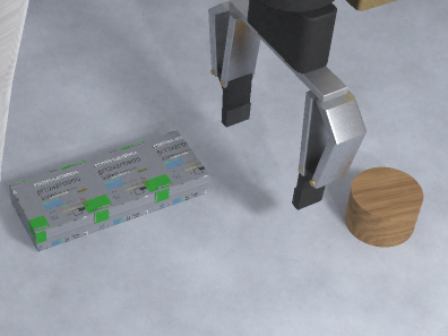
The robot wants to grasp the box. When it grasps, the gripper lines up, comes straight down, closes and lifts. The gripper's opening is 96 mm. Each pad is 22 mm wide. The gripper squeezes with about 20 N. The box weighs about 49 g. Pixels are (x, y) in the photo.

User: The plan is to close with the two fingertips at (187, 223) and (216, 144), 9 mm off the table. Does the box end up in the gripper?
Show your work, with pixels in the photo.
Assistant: Way in: clear.
The fingers overlap it by 13 mm from their tips.
They meet a corner or a slope.
That's too steep for friction to hold.
Answer: No
